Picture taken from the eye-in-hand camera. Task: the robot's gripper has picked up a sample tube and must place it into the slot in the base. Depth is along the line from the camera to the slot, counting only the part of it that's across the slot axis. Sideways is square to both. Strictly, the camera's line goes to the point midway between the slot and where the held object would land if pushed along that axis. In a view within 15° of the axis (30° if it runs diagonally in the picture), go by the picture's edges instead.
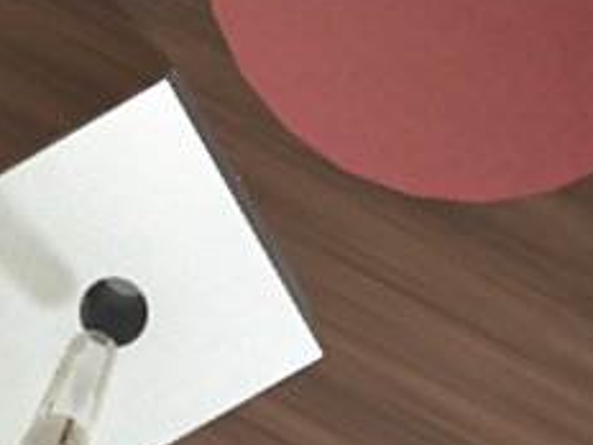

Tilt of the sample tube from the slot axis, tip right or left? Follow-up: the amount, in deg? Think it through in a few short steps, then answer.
Tip at (92, 356)
30 mm back along its center line: (68, 418)
If it were straight, that would be at (68, 418)
The difference has a component of 0.0 px left
At about 7.41 px/mm, that's 0.0 / 7.41 = 0.0 mm
Its back end leans asin(0.0 / 30) = 0° that way
So: 0°
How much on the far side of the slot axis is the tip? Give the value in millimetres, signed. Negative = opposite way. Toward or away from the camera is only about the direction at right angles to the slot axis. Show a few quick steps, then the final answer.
Tip at (92, 356), slot at (113, 312)
Gap along the axis ≈ 12.8 mm
Pushed straight in, it lands at (100, 335)
Its miss has a component of 26.4 px to the far side
Scale that way ≈ 6.0 px/mm
Offset = 26.4 / 6.0 = 4.4 mm
So: 4.4
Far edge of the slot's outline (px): (101, 345)
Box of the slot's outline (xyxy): [79, 277, 148, 347]
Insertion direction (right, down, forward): [0.06, 0.06, 1.00]
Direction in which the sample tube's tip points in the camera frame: [0.06, 0.06, 1.00]
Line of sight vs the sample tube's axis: 16°
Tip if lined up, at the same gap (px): (106, 332)
